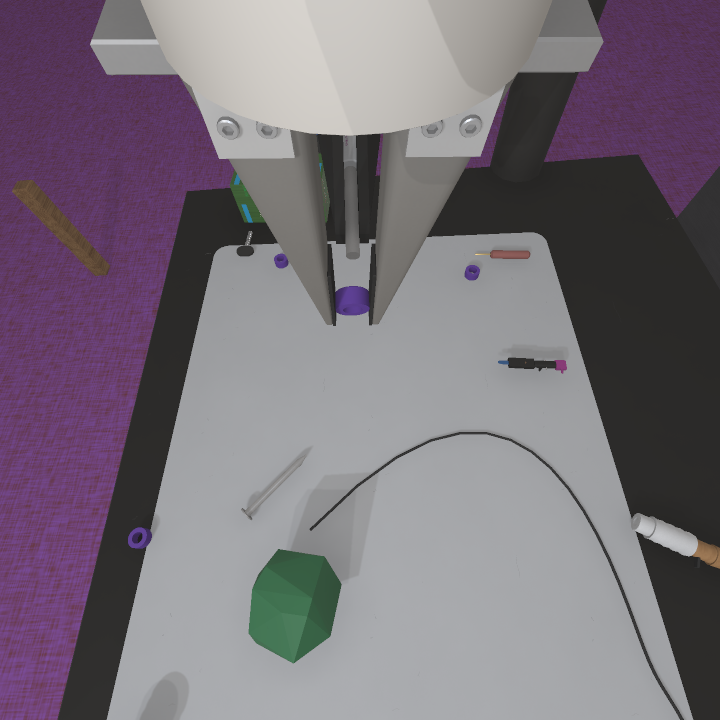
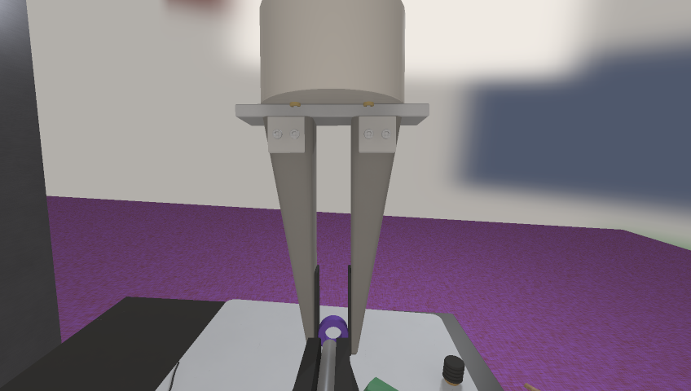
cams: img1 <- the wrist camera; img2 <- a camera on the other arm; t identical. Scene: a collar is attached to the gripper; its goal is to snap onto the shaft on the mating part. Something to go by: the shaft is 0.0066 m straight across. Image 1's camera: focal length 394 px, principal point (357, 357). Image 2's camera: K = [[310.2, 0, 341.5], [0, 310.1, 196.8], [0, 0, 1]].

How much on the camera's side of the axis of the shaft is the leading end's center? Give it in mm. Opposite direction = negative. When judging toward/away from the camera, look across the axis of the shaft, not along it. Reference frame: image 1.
-3.0
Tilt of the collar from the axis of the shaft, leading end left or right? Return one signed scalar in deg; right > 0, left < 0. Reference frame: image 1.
-1
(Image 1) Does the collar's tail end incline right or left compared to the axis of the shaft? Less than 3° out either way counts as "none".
none
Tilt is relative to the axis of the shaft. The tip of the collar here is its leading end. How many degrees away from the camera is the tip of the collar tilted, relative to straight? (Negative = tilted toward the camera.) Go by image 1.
-5°
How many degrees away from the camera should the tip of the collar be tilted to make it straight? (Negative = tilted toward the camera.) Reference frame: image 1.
5°
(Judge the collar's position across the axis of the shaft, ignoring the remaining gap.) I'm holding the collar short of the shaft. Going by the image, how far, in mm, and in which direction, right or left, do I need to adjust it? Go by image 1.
1.1 mm, right
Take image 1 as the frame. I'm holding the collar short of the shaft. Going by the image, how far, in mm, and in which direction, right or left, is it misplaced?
1.1 mm, left
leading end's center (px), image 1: (351, 292)
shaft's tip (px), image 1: (353, 255)
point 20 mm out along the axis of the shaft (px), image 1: (354, 294)
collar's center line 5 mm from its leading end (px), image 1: (352, 302)
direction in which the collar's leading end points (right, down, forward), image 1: [-0.05, -0.97, 0.23]
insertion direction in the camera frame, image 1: [-0.03, -0.95, 0.32]
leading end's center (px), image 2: (333, 335)
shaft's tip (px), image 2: (329, 346)
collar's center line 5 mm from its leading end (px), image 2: (333, 332)
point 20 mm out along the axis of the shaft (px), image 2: (331, 327)
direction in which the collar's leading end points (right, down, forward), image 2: [0.02, -0.09, -1.00]
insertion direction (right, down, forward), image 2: [0.00, 0.00, -1.00]
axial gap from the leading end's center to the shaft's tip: 17.6 mm
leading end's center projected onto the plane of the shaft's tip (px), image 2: (332, 353)
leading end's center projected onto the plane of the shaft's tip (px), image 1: (350, 259)
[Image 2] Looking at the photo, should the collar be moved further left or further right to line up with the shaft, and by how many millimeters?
Further left, 1.2 mm
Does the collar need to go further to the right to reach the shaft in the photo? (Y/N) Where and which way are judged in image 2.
N
